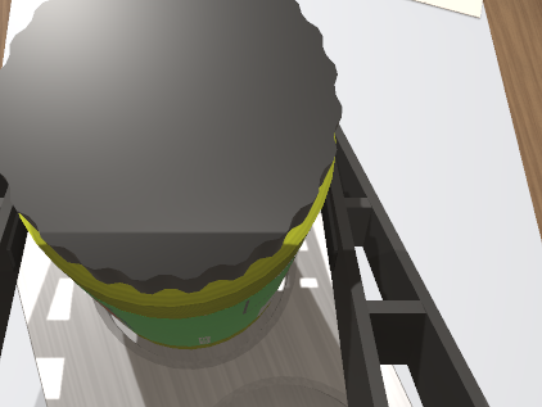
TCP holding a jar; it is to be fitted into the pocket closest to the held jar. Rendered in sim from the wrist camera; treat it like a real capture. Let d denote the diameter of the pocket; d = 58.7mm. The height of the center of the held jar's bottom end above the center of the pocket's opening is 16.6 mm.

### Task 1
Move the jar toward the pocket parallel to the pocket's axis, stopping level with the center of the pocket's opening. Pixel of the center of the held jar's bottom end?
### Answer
(191, 251)
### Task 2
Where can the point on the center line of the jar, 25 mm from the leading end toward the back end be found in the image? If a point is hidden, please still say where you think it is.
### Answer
(186, 220)
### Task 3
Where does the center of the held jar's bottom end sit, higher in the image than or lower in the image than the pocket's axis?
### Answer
Lower
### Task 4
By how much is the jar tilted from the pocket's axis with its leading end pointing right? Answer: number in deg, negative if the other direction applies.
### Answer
0
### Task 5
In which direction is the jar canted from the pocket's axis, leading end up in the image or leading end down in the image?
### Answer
Down
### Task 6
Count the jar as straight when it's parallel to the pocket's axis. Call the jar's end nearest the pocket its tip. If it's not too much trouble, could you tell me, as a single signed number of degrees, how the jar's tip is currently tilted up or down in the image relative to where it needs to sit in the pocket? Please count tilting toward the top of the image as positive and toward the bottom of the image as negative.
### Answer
-2°
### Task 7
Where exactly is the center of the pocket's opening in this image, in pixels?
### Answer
(191, 249)
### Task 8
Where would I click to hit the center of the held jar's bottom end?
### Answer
(189, 242)
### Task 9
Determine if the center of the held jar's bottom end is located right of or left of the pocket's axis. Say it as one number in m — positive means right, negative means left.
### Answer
0.0000
